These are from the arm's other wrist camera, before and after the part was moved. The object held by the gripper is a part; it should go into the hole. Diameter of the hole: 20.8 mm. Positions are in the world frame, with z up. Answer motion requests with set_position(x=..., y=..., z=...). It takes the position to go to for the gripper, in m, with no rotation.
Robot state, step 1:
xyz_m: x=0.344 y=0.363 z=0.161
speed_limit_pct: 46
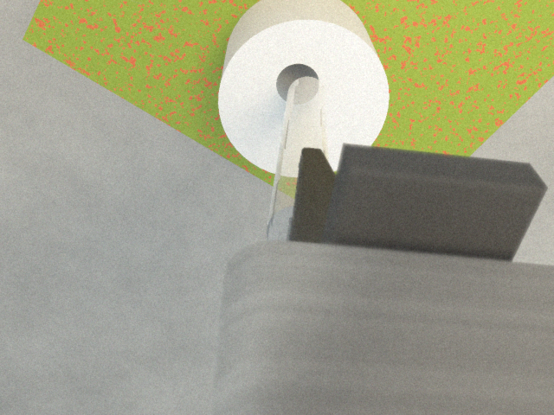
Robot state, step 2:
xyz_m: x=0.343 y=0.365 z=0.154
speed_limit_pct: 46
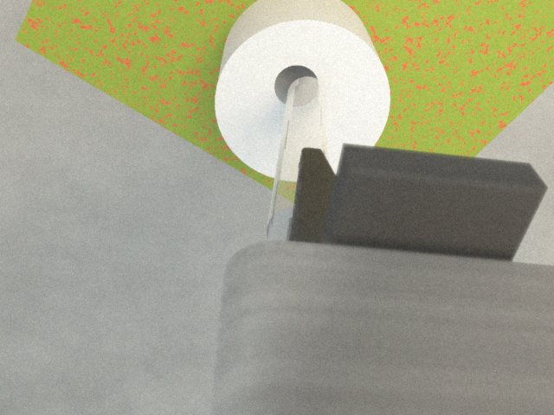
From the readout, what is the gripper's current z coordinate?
0.154 m
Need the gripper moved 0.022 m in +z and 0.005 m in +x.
set_position(x=0.348, y=0.365, z=0.176)
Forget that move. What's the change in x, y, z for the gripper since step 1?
x=-0.001 y=0.002 z=-0.007
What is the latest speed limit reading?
46%
